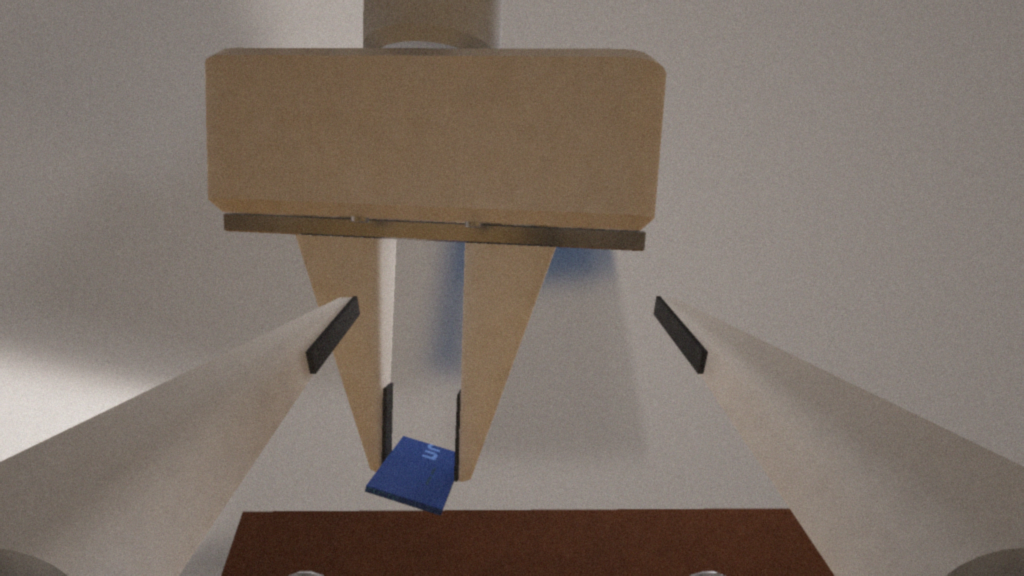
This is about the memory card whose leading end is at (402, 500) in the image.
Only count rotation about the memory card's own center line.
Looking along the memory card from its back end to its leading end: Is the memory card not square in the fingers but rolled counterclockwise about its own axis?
Yes

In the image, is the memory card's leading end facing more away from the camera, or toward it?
Toward

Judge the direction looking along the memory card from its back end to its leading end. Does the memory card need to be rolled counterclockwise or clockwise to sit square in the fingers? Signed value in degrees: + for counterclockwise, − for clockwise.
-12
